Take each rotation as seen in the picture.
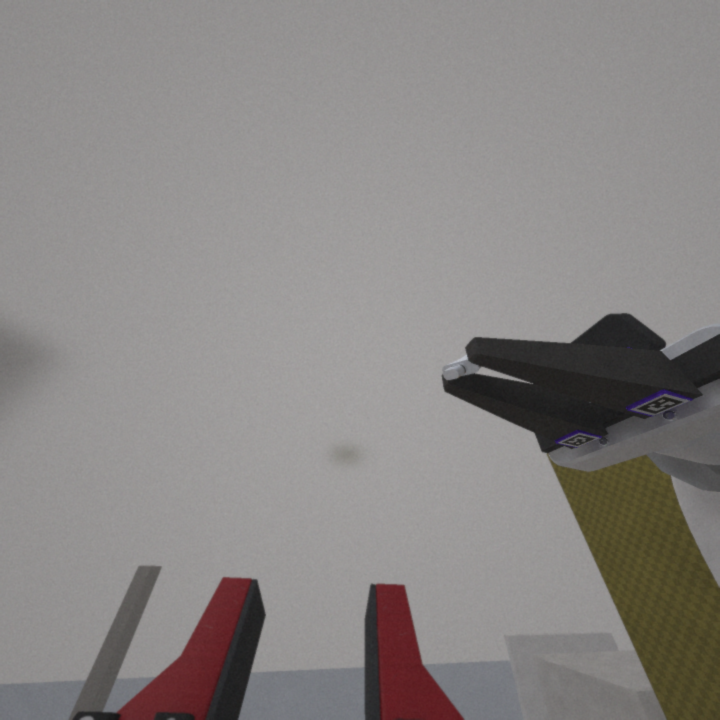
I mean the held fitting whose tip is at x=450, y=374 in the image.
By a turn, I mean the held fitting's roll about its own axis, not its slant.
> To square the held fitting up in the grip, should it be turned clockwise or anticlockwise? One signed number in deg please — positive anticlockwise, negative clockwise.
28
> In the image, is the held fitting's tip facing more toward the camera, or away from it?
toward
